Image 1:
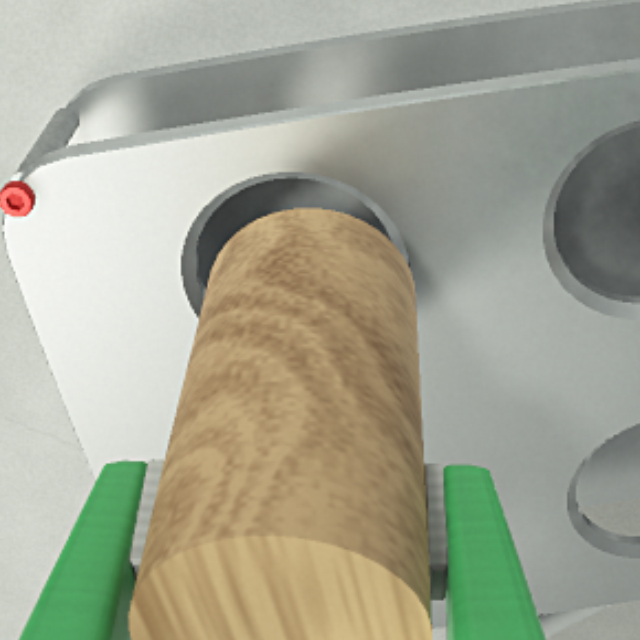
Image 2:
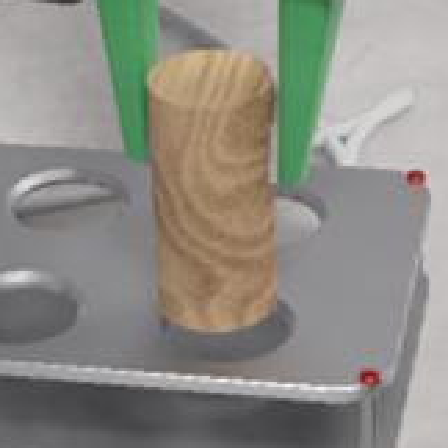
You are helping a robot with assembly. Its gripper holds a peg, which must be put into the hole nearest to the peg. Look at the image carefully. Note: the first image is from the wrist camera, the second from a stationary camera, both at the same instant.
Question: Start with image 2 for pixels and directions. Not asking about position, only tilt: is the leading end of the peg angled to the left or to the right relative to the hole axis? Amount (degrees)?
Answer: 0°

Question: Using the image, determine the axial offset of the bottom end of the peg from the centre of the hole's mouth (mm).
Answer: 7.2

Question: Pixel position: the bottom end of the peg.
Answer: [216, 298]

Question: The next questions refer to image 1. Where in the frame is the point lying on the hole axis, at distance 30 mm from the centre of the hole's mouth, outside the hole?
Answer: [279, 391]

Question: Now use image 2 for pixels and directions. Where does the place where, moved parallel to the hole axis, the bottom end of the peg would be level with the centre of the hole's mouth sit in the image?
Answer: [217, 321]

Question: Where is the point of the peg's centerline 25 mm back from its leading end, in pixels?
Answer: [214, 218]

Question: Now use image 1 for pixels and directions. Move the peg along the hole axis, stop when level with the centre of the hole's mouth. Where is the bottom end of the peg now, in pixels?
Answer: [313, 275]

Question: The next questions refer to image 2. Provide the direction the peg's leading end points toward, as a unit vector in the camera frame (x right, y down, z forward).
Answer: [0.04, 0.85, 0.53]

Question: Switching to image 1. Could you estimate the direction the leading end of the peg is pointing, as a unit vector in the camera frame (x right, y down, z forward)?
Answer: [0.00, -0.47, 0.88]

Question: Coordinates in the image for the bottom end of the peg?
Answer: [311, 300]

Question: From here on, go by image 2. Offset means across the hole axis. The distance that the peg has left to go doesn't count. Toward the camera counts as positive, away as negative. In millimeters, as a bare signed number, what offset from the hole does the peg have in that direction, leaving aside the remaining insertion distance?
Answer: -1.1

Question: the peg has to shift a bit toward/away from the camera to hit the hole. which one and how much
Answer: toward, 1.1 mm

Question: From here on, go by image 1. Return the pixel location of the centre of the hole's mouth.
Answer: [294, 275]

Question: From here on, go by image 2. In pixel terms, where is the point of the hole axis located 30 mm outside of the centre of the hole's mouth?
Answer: [225, 227]

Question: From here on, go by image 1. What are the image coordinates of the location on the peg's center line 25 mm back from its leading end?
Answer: [301, 402]

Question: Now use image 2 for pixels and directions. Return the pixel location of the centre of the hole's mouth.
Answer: [228, 323]
